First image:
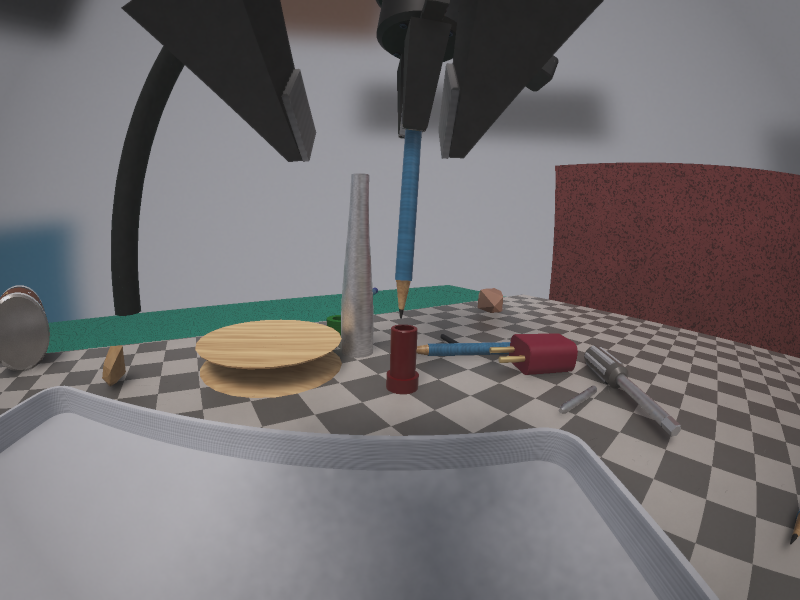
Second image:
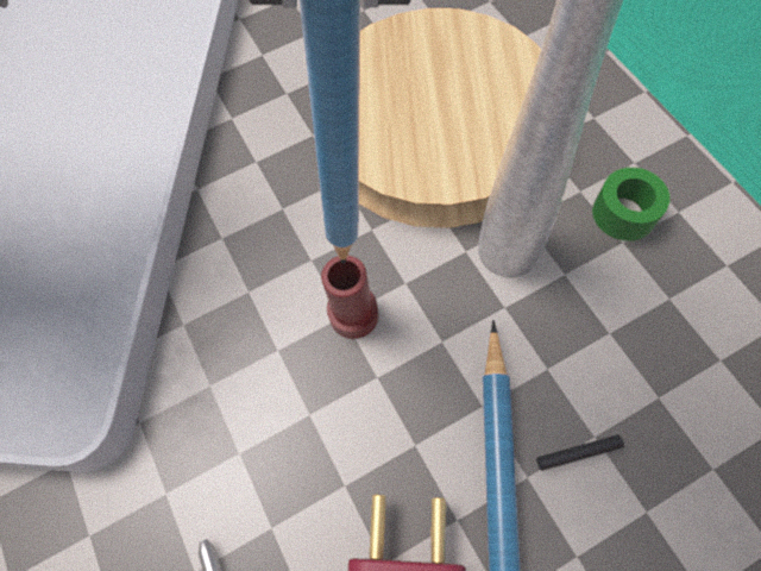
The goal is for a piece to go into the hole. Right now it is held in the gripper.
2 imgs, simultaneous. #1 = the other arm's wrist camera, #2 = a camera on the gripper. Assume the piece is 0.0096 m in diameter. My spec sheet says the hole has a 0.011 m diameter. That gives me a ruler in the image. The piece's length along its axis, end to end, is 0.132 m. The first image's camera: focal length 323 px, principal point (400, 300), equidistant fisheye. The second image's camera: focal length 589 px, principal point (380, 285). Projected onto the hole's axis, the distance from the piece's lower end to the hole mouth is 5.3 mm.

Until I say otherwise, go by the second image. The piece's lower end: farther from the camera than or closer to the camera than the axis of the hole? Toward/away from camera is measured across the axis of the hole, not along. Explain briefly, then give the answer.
The second image: leading end at (343, 262), hole at (343, 275)
The first image: leading end at (400, 318), hole at (404, 327)
Let g be the gap along the axis, d the offset away from the second image's camera, and s the offset to the right in the second image
s ≈ 0.8 mm
In the second image it looks 4.1 mm out along the axis: 0.43 g + 0.9 d = 4.1
In the first image it looks 5.1 mm out along the axis: 0.96 g - 0.1 d + 0.25 s = 5.1
Solving: g = 5.3 mm, d = 2.0 mm
Final answer: Farther
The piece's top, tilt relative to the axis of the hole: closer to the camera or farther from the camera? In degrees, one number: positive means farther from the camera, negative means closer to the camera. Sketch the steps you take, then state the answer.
If it were straight, the piece would be seen about 27° from end-on
It's seen about 23° from end-on
Its top leans 27 - 23 = 4° closer to the camera, so its leading end points farther from the camera
Final answer: -4
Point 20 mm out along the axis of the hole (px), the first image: (405, 292)
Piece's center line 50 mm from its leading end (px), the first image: (406, 228)
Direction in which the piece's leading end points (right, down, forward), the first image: [-0.07, 0.99, 0.10]
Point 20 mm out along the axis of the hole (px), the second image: (336, 246)
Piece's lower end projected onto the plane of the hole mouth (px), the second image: (345, 269)
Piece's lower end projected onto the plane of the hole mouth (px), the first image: (400, 327)
